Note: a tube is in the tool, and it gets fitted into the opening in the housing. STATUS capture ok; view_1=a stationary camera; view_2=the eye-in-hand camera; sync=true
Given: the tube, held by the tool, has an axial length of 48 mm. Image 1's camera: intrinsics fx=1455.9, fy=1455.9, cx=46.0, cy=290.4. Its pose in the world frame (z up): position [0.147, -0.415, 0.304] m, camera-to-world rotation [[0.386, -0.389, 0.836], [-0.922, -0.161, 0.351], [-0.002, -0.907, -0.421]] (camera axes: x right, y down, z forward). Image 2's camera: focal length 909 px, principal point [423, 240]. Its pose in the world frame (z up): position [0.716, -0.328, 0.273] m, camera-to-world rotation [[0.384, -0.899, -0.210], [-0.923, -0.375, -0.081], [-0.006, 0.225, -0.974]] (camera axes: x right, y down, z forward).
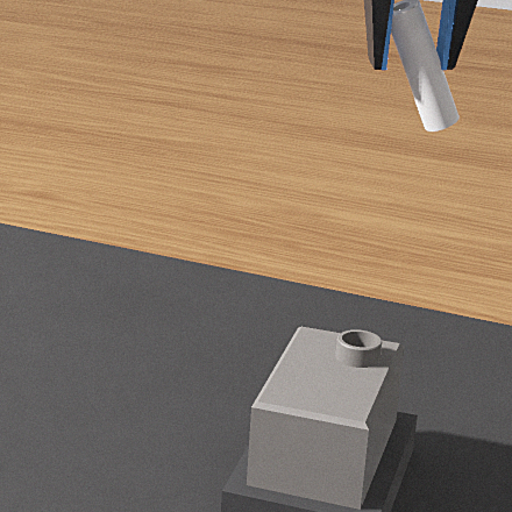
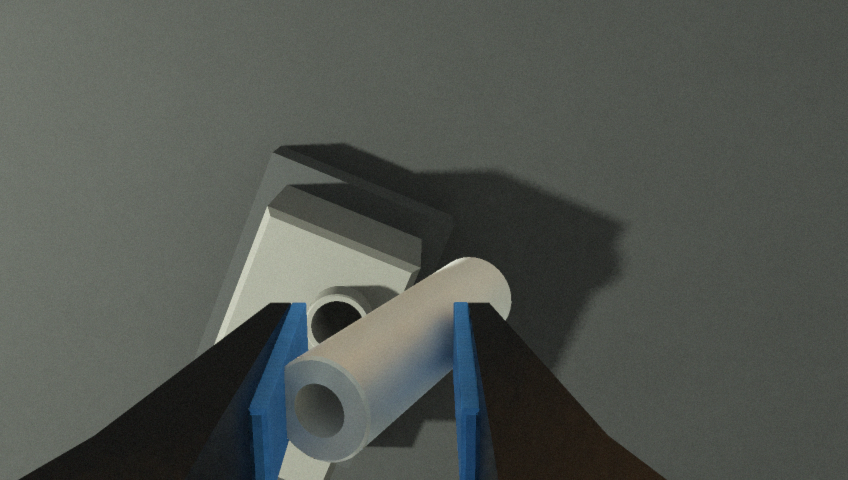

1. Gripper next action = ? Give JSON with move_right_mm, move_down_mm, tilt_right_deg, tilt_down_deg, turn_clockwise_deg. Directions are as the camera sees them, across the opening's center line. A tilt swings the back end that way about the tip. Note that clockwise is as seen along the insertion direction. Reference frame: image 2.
{"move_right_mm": -29.7, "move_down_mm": 30.1, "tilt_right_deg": 24, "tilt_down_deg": -1, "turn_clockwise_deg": 0}
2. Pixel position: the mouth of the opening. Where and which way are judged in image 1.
[359, 339]
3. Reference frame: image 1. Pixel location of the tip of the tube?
[441, 122]
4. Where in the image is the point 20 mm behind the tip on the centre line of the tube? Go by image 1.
[425, 75]
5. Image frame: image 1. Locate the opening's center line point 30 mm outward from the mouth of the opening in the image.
[366, 266]
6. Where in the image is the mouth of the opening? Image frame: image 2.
[337, 326]
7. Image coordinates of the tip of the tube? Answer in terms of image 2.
[473, 296]
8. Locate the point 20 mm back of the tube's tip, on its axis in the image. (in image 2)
[421, 334]
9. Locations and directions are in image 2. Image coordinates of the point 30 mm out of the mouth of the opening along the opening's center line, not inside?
[323, 370]
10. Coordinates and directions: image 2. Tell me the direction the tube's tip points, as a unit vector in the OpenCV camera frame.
[0.41, -0.22, 0.88]
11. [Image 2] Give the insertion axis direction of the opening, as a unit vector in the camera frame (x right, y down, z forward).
[0.01, -0.22, 0.97]
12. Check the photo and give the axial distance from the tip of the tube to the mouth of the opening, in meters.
0.0750
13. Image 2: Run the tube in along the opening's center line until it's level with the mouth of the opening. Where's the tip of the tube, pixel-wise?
[458, 207]
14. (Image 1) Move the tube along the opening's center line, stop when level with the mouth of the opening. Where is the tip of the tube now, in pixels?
[420, 304]
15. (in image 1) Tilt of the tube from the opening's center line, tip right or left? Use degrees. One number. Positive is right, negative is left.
23.1
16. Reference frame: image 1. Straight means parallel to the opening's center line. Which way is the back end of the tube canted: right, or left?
It's canted left.
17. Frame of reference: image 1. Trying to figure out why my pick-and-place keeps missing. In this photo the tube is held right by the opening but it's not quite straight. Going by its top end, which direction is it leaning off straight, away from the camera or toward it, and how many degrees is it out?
Toward the camera, 7.2°
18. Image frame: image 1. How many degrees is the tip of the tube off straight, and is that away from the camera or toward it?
7.2°, away from the camera
